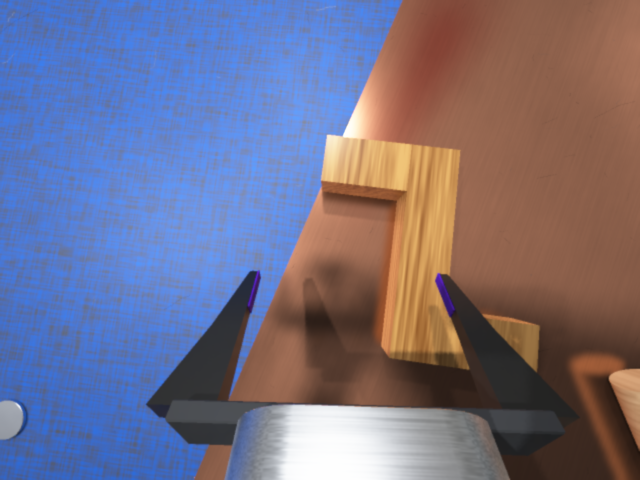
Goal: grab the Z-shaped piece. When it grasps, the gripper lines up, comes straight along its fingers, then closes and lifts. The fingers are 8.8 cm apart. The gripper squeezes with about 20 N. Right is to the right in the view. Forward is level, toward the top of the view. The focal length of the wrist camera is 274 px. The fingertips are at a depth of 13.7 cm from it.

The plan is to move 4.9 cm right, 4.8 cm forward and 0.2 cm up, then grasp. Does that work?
No

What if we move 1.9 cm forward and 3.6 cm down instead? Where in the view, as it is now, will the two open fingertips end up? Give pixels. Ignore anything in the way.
[274, 243] and [412, 245]

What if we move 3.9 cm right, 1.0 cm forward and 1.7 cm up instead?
[339, 252] and [541, 255]

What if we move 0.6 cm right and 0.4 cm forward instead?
[271, 265] and [447, 268]

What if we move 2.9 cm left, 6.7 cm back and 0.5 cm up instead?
[191, 418] and [382, 425]

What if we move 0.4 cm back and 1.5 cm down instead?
[266, 280] and [425, 283]
